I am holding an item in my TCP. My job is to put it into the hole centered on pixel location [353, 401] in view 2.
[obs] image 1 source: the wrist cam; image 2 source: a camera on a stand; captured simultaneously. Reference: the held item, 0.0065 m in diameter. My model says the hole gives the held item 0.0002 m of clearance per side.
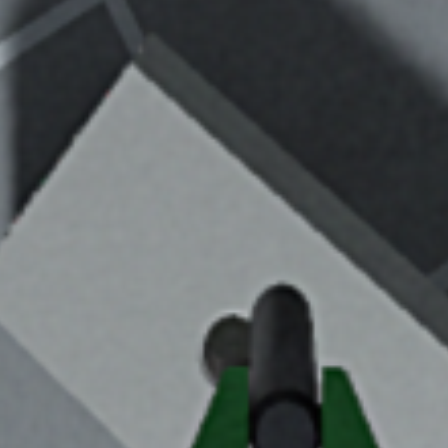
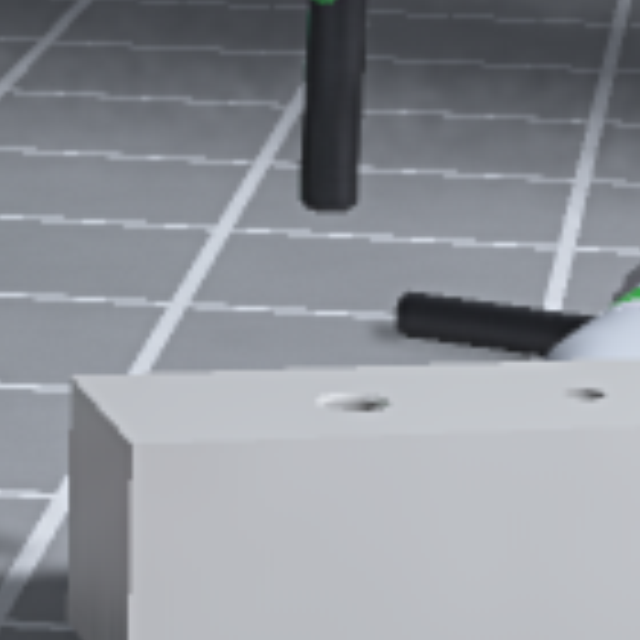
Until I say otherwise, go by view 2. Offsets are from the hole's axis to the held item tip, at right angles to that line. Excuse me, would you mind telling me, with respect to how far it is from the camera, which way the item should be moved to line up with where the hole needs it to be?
Nearer the camera

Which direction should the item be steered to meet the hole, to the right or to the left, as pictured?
It should be steered to the right.

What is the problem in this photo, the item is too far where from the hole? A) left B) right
A

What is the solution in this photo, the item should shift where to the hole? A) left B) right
B
